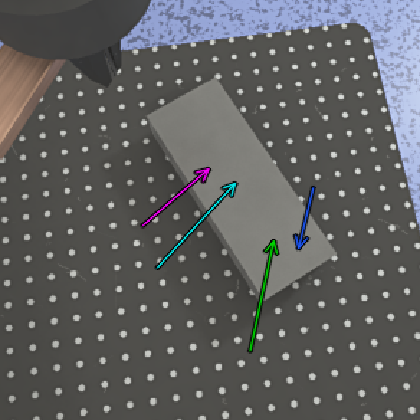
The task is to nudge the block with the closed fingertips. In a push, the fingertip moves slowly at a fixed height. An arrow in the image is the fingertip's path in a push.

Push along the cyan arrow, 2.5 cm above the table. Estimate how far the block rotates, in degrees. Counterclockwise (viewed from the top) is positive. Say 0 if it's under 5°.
0
